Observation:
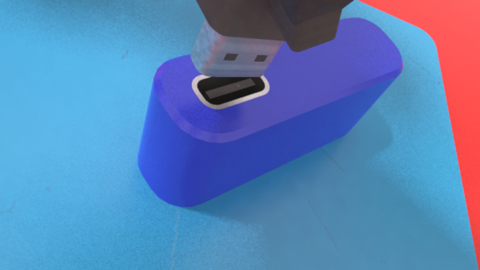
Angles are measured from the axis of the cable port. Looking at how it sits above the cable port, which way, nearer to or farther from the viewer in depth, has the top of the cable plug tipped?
Away from the viewer

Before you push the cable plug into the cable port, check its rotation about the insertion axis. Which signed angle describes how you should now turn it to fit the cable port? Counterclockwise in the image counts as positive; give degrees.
+11°

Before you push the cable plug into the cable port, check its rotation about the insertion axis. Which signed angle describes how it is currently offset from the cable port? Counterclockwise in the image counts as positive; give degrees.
-11°

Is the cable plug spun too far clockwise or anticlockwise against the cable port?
clockwise

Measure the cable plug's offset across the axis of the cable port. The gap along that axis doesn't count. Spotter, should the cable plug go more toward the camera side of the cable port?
No

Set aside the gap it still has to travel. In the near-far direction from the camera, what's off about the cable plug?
It's too near the camera.

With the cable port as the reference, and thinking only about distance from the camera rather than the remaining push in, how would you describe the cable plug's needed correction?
Further from the camera

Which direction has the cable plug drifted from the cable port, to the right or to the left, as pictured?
It has drifted to the left.

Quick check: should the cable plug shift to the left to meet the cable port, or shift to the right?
It should shift to the right.

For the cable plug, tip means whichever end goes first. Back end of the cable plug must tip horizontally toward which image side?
Left

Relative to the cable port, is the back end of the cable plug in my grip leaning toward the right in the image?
Yes
